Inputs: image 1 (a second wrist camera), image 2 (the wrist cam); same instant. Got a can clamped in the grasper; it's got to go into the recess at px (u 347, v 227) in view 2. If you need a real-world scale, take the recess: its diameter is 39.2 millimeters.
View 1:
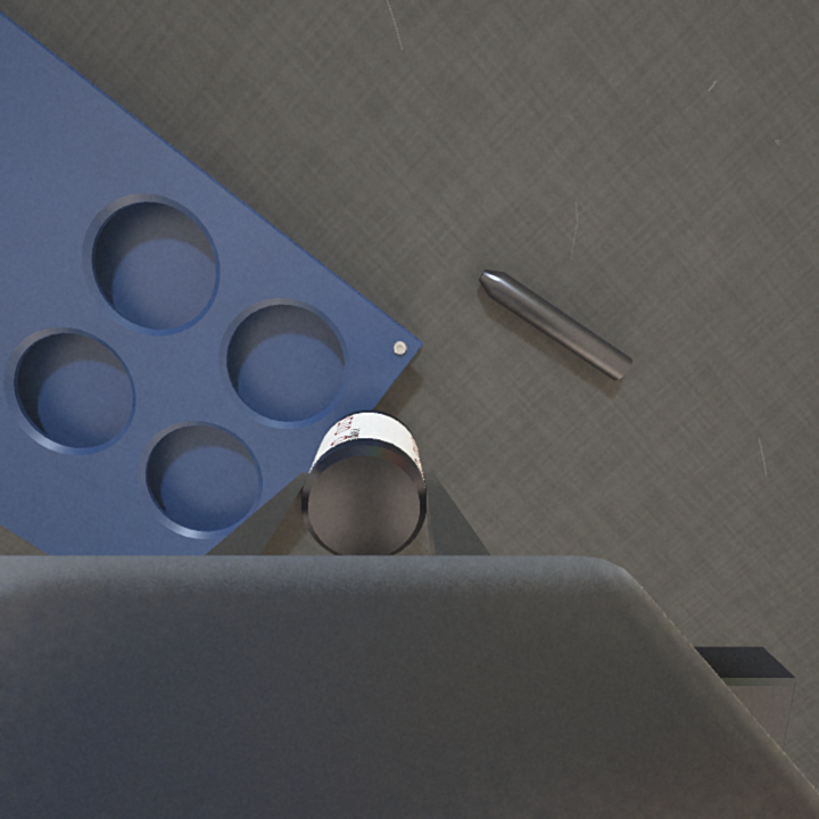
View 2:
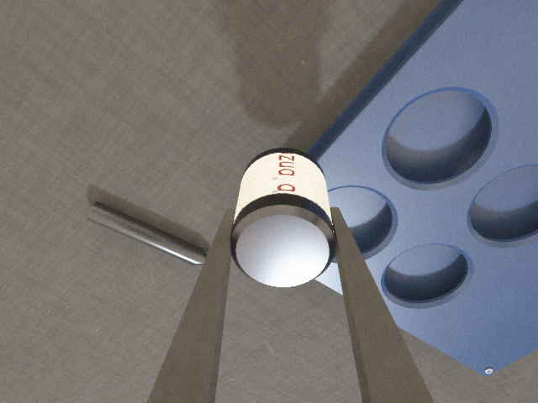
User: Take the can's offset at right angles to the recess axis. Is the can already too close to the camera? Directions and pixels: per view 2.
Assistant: Yes

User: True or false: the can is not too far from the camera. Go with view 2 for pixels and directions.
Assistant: True

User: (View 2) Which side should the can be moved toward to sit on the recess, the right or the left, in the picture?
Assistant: right

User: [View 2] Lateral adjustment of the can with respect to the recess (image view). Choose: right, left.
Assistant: Right

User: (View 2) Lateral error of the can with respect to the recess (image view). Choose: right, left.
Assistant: Left

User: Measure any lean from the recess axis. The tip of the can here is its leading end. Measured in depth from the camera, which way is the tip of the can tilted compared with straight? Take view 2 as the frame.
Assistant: Away from the camera

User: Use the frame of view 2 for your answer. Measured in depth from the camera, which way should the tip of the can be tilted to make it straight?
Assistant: Toward the camera

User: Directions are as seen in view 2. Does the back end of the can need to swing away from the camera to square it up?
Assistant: Yes
